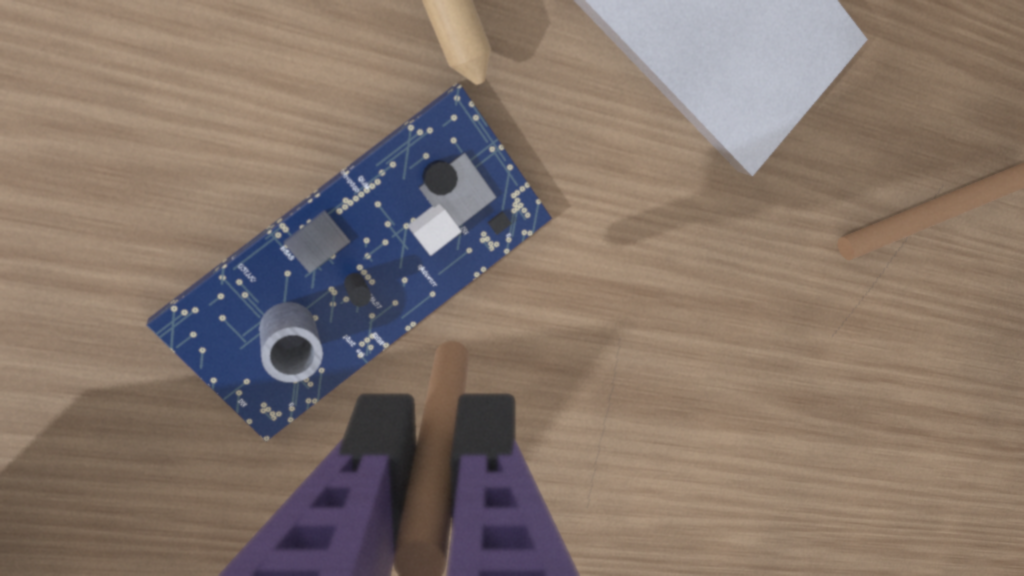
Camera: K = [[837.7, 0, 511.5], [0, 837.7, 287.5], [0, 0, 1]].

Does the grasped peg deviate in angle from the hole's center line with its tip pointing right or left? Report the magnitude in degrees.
right, 17°
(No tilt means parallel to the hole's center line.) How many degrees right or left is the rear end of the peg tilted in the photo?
17° left.
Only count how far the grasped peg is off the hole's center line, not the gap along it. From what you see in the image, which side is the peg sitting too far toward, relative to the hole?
The right
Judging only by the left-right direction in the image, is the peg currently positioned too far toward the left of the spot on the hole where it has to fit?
No
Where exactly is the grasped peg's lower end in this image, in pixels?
(452, 356)
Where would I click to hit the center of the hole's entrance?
(292, 355)
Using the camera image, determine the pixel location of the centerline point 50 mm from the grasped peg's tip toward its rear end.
(422, 544)
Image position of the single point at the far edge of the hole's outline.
(300, 373)
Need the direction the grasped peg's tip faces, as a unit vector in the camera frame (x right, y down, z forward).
[0.00, -0.35, 0.94]
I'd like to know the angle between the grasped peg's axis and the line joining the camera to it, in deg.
25°
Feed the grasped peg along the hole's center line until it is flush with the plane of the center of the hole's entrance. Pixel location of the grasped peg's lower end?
(433, 326)
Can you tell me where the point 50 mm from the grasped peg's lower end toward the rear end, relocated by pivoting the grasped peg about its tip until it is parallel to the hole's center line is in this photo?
(553, 521)
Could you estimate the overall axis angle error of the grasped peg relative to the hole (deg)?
17°
